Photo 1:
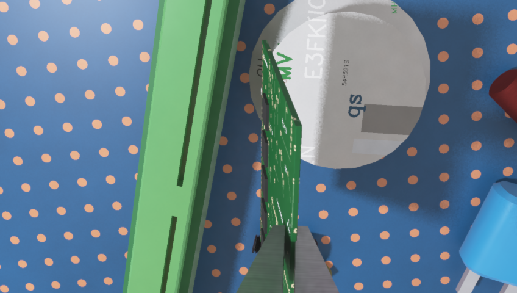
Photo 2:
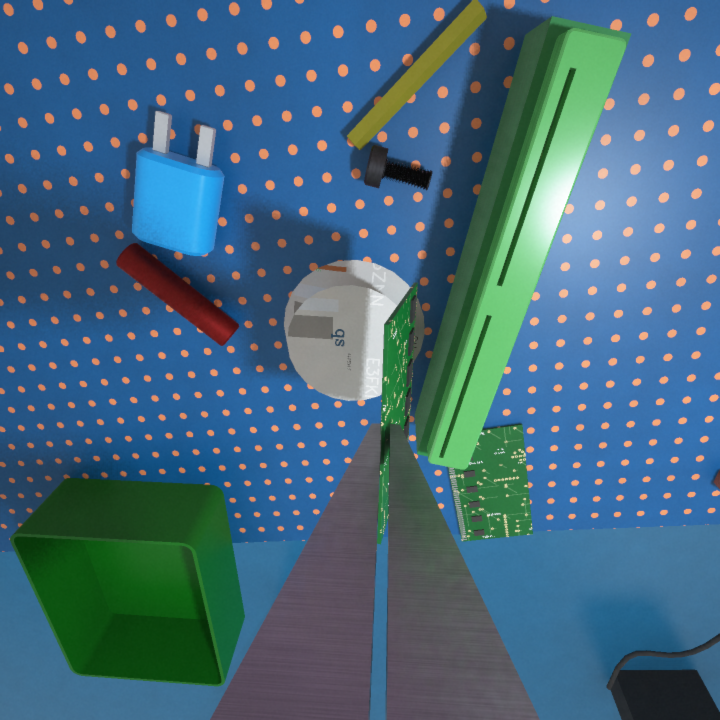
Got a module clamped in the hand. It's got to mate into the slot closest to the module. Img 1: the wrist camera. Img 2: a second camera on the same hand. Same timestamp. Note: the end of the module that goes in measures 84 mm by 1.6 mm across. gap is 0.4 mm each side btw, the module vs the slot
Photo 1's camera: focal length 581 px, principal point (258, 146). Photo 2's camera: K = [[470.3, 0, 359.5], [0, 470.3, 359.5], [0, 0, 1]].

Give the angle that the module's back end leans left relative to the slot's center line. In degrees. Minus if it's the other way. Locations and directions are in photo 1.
-11
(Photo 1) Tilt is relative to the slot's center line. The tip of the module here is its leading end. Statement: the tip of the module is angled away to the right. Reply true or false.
false
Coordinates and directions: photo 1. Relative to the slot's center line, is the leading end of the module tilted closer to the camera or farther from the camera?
closer
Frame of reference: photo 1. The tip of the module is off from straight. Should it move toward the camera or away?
away
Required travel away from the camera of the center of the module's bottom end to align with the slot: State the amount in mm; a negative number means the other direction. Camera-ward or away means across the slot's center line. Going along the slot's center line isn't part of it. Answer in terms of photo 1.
-8.9
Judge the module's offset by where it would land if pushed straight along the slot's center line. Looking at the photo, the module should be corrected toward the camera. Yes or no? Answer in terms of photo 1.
Yes
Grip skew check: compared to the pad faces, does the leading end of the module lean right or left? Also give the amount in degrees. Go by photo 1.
10 deg left
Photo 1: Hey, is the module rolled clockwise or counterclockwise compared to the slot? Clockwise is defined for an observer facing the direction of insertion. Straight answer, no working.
counterclockwise
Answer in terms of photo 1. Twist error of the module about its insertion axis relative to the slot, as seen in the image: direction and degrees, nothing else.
counterclockwise 11°
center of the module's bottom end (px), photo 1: (263, 148)
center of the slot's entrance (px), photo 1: (194, 90)
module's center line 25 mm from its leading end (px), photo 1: (272, 183)
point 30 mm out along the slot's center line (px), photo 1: (180, 115)
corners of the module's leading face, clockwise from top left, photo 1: (262, 45), (266, 45), (264, 234), (260, 234)
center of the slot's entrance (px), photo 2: (463, 392)
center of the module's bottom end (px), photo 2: (410, 372)
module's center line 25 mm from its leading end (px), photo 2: (402, 394)
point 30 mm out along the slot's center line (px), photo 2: (471, 426)
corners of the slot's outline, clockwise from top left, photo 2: (485, 317), (491, 318), (443, 456), (439, 455)
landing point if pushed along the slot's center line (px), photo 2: (410, 358)
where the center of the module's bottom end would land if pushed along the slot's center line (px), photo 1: (264, 134)
